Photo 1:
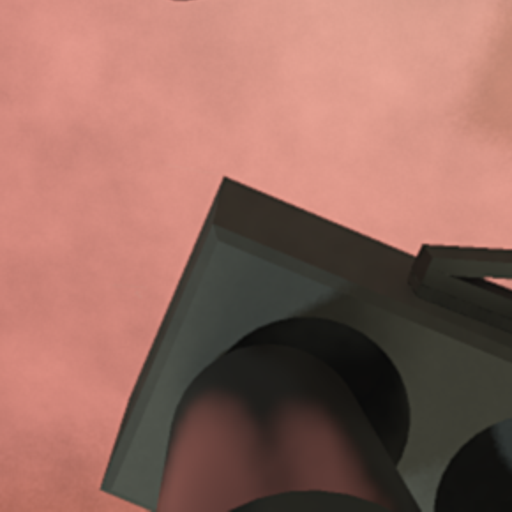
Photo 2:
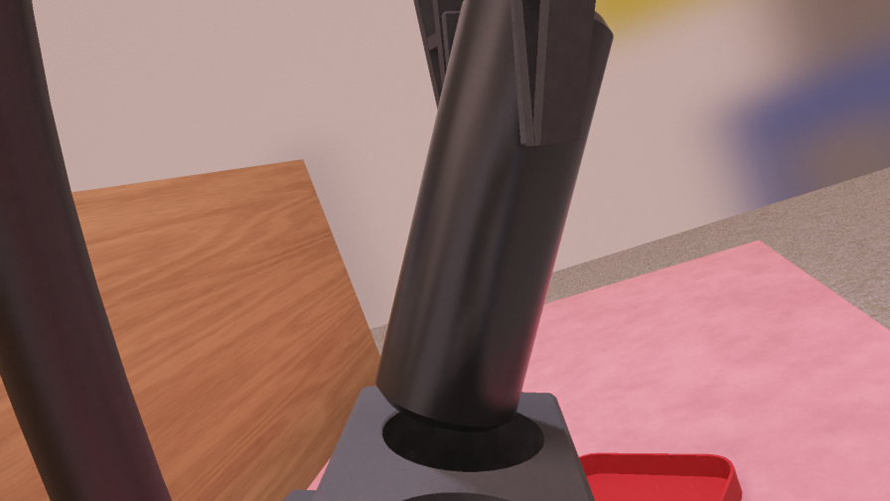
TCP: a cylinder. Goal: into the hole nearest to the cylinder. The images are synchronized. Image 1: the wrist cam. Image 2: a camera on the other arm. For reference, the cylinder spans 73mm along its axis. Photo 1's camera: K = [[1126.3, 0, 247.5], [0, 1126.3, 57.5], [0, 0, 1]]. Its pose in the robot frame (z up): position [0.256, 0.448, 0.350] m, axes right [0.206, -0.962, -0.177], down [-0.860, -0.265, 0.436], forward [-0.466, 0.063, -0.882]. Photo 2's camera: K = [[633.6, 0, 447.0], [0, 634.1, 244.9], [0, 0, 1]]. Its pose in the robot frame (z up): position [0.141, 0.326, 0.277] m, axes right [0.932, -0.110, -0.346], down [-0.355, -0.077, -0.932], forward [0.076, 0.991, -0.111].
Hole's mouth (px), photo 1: (305, 417)
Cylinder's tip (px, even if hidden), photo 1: (267, 441)
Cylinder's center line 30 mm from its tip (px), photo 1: (279, 508)
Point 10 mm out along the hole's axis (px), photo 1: (307, 450)
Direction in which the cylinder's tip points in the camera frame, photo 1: [-0.03, 0.09, 1.00]
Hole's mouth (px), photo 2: (463, 432)
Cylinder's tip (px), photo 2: (443, 403)
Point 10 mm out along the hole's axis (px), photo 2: (464, 378)
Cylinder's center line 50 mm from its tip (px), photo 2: (508, 139)
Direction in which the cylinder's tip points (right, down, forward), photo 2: [-0.23, 0.97, 0.12]
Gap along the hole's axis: 3 mm
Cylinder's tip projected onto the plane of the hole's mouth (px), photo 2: (442, 421)
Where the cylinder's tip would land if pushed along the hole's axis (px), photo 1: (267, 430)
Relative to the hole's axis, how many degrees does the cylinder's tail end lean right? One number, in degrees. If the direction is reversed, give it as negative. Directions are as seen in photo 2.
11.7
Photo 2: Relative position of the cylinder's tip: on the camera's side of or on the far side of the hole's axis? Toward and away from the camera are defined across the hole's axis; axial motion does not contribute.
Far side
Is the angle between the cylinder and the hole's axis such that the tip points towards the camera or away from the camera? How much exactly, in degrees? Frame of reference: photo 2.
Towards, 1.5°
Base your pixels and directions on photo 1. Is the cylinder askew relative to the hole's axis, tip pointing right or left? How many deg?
Left, 3.3°
